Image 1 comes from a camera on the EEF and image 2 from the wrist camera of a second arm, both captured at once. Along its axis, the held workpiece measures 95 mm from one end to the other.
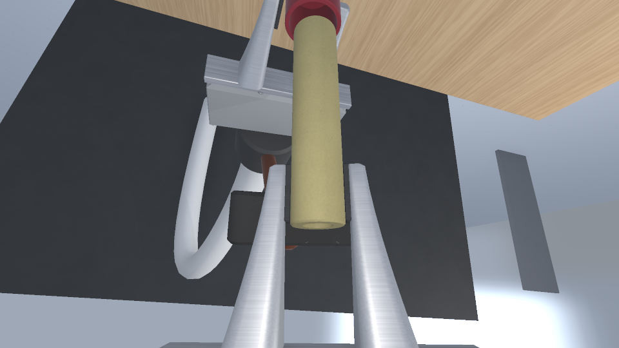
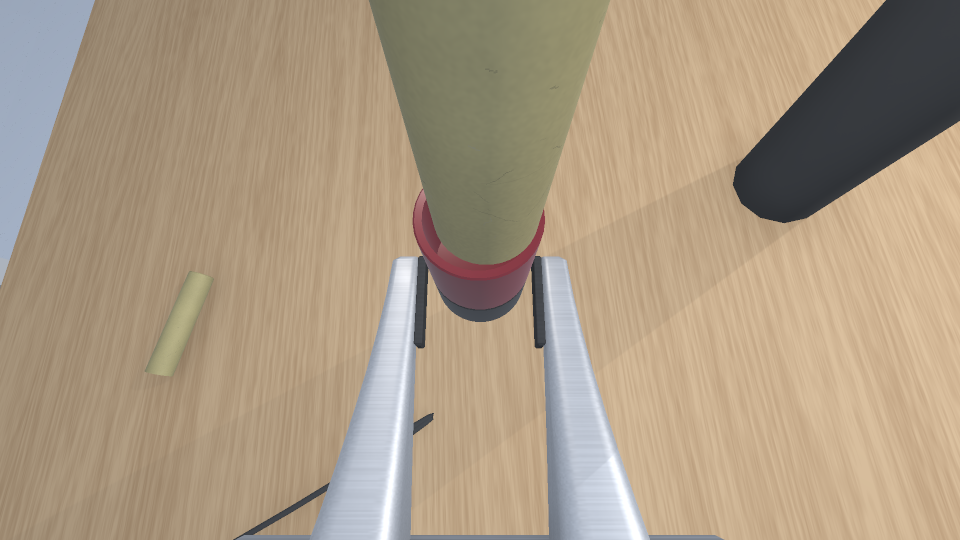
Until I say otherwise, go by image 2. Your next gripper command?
Shift the held workpiece 2 mm to the left and 2 mm away from the viewer. Then push it straight in.
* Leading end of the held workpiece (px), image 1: (314, 35)
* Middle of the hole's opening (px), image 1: (312, 25)
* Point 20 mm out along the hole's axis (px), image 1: (313, 57)
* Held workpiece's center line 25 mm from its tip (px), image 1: (315, 75)
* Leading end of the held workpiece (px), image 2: (486, 214)
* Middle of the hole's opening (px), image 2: (478, 216)
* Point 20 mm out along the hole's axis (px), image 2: (476, 162)
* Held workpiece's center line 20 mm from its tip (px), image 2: (486, 154)
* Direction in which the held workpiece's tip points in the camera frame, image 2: [0.01, 0.28, 0.96]
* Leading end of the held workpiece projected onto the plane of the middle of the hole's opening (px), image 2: (485, 223)
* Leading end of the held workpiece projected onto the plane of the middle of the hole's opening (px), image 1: (314, 29)
